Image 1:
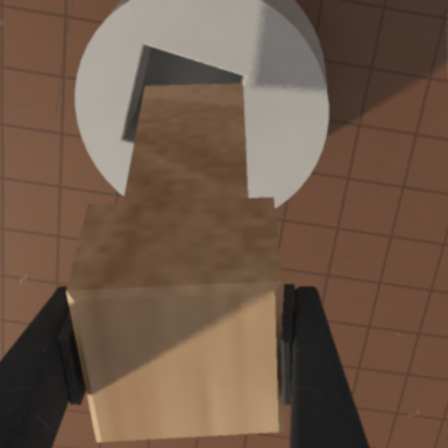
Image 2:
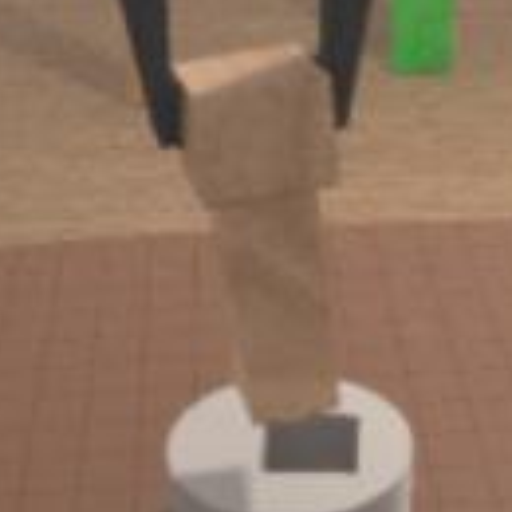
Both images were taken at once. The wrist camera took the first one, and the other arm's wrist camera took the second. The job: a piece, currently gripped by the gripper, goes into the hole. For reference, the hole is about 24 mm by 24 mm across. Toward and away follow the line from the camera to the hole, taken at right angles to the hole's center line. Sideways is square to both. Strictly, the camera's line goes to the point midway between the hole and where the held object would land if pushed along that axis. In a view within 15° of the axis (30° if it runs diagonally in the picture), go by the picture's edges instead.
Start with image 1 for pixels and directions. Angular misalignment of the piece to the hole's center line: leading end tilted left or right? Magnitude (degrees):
6° left
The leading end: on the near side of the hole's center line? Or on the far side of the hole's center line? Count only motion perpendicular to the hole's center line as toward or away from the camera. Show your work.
Image 1: leading end at (198, 126), hole at (182, 108)
Image 2: leading end at (287, 400), hole at (309, 442)
Let g be the gap along the axis, d the offset away from image 1's camera, and s the offset to the right in image 1
s ≈ 4.6 mm
In image 1 it looks 2.5 mm out along the axis: 0.34 g + 0.94 d - 0.03 s = 2.5
In image 2 it looks 10.1 mm out along the axis: 0.81 g + 0.58 d + 0.08 s = 10.1
Solving: g = 13.5 mm, d = -2.1 mm
Answer: Near side
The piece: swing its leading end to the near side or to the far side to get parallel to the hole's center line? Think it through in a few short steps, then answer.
If it were straight, the piece would be seen about 21° from end-on
It's seen about 26° from end-on
Its rear end leans 26 - 21 = 5° to the far side, so its leading end points to the near side
Answer: Far side
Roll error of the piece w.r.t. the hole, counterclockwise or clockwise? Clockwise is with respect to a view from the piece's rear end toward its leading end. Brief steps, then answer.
Across its leading end, its midline runs from (155, 128) to (239, 125)
Matched to the hole, that would run from (156, 116) to (238, 137)
So it's rolled about 18° counterclockwise
Answer: Counterclockwise
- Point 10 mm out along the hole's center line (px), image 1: (177, 122)
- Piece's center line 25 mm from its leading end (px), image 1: (194, 181)
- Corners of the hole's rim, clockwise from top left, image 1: (144, 44), (245, 76), (218, 167), (122, 139)
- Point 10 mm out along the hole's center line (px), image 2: (308, 408)
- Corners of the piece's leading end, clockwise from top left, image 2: (242, 391), (316, 375), (335, 410), (257, 427)
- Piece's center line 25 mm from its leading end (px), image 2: (275, 306)
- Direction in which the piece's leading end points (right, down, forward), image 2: [0.07, 0.80, 0.60]
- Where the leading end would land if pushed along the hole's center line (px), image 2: (289, 446)
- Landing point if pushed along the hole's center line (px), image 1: (203, 107)
